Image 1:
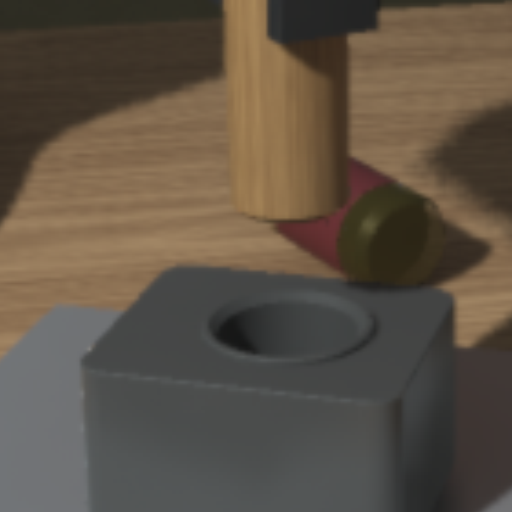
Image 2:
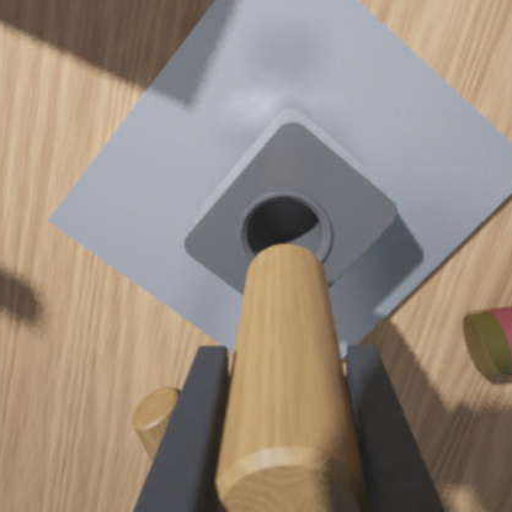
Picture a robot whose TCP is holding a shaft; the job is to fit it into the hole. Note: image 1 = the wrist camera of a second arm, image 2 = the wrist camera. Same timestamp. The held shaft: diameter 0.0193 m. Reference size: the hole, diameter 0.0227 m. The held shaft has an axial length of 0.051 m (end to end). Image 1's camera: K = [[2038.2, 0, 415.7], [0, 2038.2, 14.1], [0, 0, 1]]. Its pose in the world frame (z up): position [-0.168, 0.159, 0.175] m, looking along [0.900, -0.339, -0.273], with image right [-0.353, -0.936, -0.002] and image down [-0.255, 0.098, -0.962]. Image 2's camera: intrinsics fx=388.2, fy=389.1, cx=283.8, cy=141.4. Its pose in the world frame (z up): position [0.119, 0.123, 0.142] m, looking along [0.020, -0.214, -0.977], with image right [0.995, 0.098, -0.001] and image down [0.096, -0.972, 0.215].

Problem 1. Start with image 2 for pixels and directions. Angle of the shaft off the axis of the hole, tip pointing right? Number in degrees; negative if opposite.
-0.1
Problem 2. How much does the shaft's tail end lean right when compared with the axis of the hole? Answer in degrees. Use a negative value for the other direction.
0.1
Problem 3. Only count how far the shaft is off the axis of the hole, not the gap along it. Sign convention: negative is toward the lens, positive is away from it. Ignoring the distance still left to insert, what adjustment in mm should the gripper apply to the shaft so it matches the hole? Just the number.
-1.0
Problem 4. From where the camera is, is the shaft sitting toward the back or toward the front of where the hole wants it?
back
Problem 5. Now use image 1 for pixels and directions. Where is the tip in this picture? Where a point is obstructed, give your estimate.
[290, 204]
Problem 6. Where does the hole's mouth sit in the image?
[288, 321]
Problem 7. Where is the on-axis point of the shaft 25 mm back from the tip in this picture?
[287, 54]
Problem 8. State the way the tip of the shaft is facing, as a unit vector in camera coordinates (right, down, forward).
[0.00, 0.96, 0.27]
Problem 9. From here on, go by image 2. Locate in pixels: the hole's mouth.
[284, 237]
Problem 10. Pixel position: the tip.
[286, 278]
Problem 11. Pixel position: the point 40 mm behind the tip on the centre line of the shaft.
[287, 432]
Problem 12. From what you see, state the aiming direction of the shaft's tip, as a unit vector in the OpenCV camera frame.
[0.00, -0.21, 0.98]
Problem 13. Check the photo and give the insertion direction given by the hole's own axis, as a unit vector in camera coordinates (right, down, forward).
[0.00, -0.22, 0.98]
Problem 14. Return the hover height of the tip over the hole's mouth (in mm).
20.1 mm
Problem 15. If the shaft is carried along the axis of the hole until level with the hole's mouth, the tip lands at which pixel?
[286, 240]
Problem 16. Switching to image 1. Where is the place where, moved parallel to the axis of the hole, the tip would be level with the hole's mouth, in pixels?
[292, 319]
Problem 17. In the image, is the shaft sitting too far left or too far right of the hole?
Right
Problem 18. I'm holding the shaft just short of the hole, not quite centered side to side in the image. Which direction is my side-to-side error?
Rightward.
